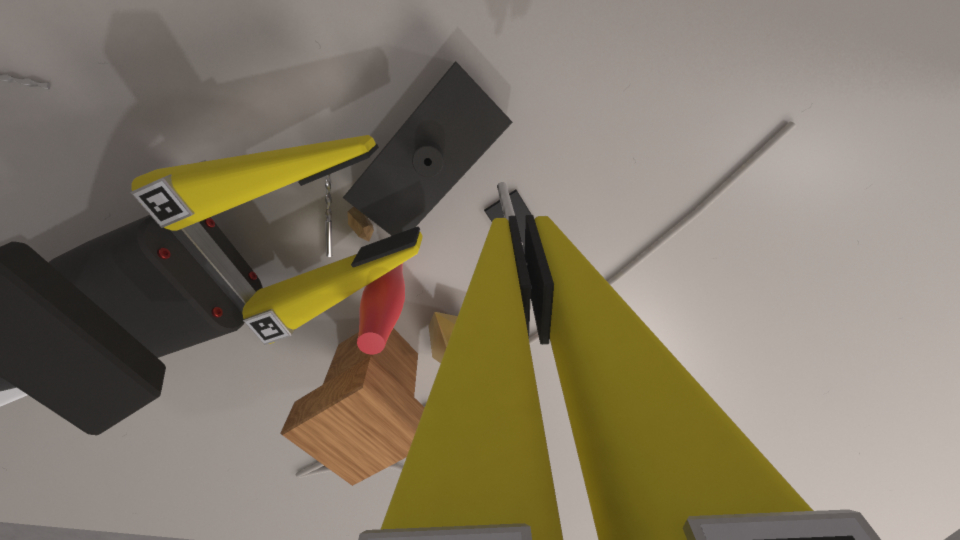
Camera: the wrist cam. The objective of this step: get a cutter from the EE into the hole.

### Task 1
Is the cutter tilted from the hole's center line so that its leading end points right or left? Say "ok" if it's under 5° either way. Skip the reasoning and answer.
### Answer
ok

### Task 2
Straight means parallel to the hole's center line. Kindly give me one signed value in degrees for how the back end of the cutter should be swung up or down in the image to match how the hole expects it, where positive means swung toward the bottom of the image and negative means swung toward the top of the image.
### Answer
-17°
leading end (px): (501, 185)
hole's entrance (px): (427, 162)

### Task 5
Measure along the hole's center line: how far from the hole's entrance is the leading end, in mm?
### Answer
Can't tell exactly when looking along the axis: roughly 38 to 57 mm. A look from the side would settle it.
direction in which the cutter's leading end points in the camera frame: [-0.10, -0.69, 0.72]
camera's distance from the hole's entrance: 18.3 cm
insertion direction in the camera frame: [-0.08, -0.45, 0.89]
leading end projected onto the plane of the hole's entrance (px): (488, 160)
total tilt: 17°
